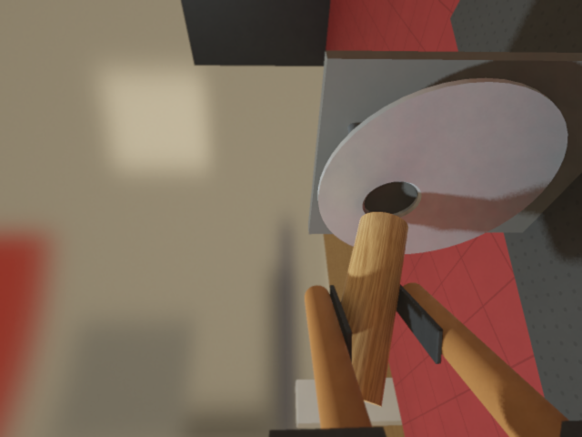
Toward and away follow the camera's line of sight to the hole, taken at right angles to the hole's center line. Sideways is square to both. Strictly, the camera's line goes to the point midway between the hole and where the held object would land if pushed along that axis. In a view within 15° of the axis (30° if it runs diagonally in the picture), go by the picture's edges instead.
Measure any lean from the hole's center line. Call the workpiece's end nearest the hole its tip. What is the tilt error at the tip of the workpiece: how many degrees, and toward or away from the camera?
3° toward the camera
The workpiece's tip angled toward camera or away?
toward
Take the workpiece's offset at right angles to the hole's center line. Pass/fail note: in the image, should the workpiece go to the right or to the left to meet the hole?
To the right
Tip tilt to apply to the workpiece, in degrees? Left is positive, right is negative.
+22°
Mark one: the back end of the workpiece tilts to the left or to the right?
left
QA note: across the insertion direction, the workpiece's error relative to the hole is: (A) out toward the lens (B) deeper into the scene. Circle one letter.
B
